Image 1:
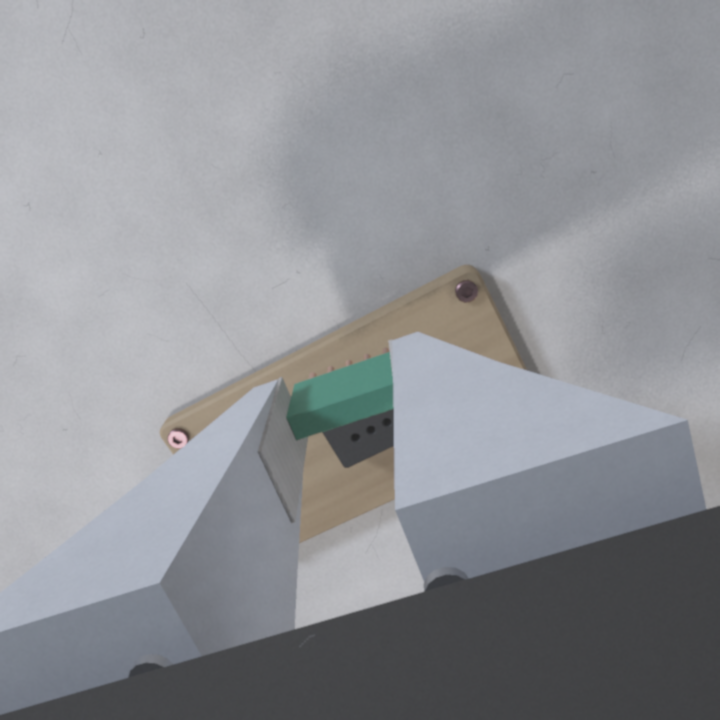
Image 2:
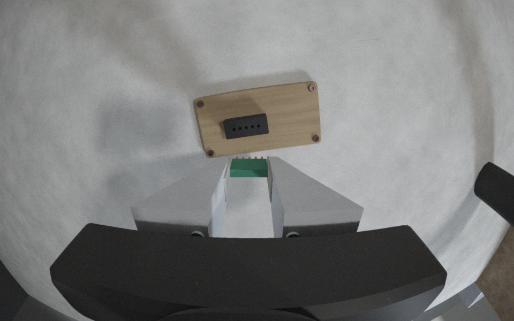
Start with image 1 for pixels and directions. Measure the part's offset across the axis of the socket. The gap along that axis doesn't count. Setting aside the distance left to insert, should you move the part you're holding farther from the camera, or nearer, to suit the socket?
Farther
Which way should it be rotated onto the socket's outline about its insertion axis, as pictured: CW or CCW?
CCW
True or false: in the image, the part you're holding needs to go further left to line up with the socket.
False
